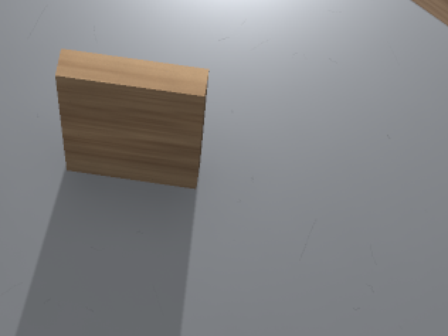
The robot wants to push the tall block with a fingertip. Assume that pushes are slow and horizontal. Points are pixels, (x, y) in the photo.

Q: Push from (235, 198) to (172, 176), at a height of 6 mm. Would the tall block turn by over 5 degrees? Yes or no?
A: No
